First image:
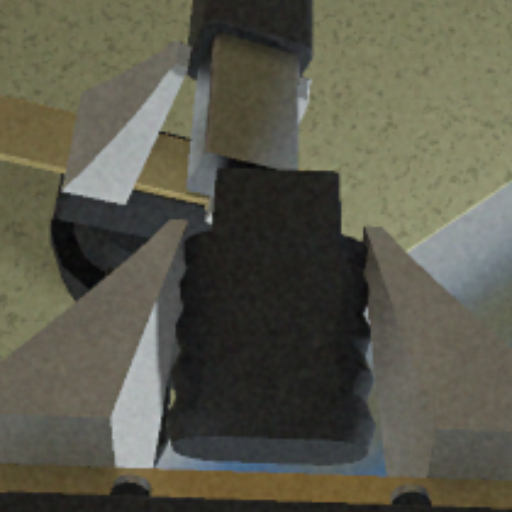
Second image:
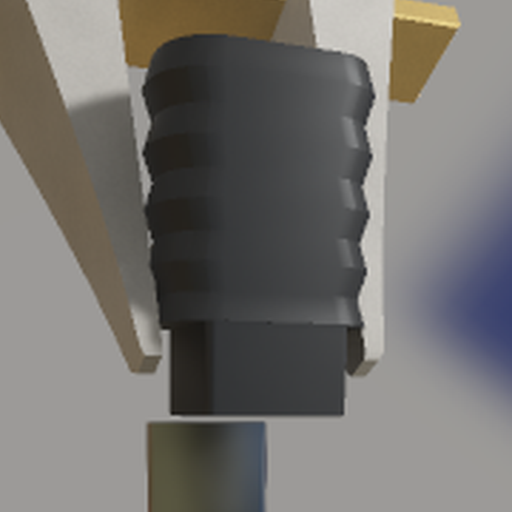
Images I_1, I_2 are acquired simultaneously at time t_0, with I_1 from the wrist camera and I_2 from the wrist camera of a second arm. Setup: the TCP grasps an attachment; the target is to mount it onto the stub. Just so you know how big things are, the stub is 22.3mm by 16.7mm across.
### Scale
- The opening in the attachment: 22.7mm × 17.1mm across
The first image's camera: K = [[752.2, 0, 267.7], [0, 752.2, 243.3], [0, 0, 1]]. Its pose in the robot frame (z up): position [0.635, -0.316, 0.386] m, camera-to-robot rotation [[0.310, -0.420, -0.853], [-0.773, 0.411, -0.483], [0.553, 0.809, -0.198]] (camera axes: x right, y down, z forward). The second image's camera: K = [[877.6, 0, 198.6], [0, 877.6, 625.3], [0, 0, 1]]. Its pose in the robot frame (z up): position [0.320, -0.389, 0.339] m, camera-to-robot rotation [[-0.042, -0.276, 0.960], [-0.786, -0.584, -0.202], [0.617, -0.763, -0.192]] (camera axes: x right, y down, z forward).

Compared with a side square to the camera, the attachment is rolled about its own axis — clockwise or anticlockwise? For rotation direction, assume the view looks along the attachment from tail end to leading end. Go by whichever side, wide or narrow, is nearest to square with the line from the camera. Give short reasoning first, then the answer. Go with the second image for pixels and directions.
Across its leading end, its midline runs from [185, 416] to [319, 415]
Square to the camera, that would run from [182, 415] to [327, 416]
So it's rolled about 23° anticlockwise
Final answer: anticlockwise

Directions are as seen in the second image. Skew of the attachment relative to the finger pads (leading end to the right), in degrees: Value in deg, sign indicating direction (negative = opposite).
0

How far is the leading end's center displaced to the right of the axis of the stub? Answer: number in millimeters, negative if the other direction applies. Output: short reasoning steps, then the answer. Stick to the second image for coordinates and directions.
Leading end at [254, 415], stub at [207, 421]
Gap along the axis ≈ 1.1 mm
Pushed straight on, it lands at [254, 421]
Its miss has a component of 47.4 px to the right
Scale that way ≈ 5.23 px/mm
Offset = 47.4 / 5.23 = 9.1 mm
Final answer: 9.1

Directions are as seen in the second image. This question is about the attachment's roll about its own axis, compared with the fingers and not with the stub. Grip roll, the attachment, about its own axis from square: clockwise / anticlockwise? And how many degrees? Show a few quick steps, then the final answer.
Across its leading end, its midline runs from [185, 416] to [319, 415]
Square in the fingers, that would run from [185, 416] to [319, 415]
So it's rolled about 0°
Final answer: 0 degrees

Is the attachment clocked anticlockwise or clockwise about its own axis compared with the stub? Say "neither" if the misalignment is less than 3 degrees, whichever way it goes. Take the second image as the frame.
anticlockwise

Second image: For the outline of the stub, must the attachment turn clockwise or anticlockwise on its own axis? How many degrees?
clockwise, 20 degrees

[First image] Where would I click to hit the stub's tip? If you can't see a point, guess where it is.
[241, 182]

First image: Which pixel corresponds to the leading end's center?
[277, 195]

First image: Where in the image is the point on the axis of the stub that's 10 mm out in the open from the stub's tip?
[239, 219]

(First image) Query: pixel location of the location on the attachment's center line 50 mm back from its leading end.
[270, 405]

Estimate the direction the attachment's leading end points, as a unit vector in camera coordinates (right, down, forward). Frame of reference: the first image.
[0.03, -0.88, 0.48]

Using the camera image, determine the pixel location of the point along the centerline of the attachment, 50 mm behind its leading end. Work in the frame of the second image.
[259, 124]

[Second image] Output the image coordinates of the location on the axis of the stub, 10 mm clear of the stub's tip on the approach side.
[207, 367]

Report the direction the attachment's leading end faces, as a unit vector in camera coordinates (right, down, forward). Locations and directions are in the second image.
[0.00, 0.97, 0.25]

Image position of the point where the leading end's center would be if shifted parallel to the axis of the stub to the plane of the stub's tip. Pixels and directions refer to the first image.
[277, 191]

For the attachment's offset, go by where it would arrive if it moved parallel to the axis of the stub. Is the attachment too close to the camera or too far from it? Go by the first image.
Too far
